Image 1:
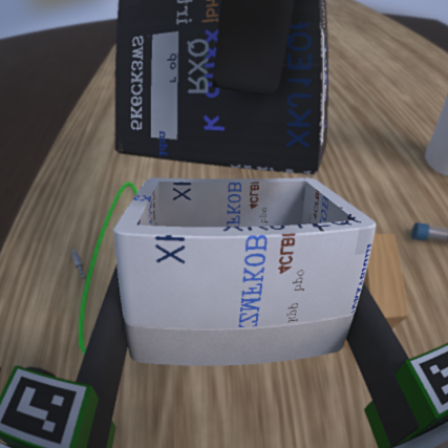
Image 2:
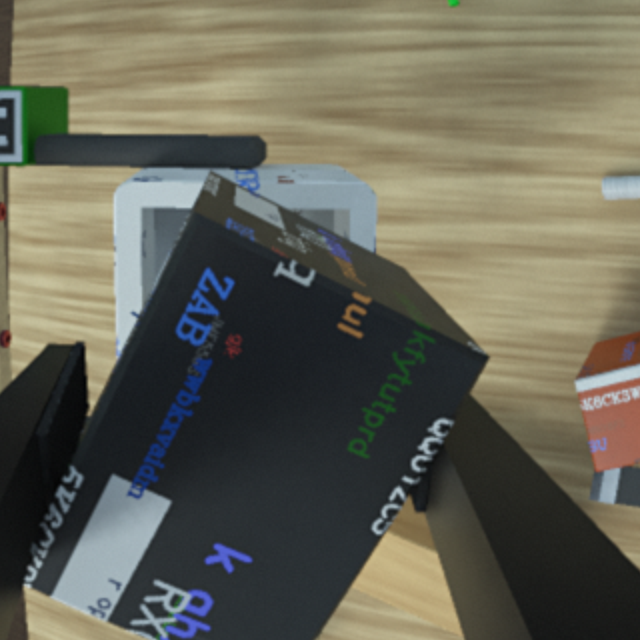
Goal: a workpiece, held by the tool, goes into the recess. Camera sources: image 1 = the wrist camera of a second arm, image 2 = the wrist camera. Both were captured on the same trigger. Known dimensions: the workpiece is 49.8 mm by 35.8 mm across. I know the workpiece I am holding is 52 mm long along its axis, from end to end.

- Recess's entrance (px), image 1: (241, 200)
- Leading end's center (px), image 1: (230, 152)
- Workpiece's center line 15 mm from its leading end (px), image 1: (231, 97)
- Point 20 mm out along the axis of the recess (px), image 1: (244, 130)
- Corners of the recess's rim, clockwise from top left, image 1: (158, 181), (305, 181), (355, 219), (136, 224)
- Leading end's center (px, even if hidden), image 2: (240, 349)
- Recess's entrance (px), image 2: (244, 346)
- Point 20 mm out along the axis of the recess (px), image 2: (245, 382)
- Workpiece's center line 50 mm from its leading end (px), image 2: (241, 478)
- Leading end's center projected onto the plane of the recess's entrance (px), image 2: (239, 327)
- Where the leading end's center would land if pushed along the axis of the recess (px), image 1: (228, 201)

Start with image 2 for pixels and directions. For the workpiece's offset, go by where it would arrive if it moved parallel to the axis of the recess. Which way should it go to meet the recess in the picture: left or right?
Right

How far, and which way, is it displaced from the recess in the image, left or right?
0.8 mm left

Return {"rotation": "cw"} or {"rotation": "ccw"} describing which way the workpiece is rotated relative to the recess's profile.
{"rotation": "cw"}

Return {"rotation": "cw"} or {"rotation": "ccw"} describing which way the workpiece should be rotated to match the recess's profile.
{"rotation": "ccw"}

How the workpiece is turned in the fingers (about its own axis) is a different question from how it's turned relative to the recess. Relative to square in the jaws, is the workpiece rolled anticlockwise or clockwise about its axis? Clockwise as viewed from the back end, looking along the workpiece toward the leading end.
Clockwise

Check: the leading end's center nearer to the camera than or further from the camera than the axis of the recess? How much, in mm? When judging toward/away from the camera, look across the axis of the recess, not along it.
Nearer, 3.8 mm

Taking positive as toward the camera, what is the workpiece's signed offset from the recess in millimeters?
+3.8 mm

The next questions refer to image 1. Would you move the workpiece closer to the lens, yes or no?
No

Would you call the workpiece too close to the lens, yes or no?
Yes
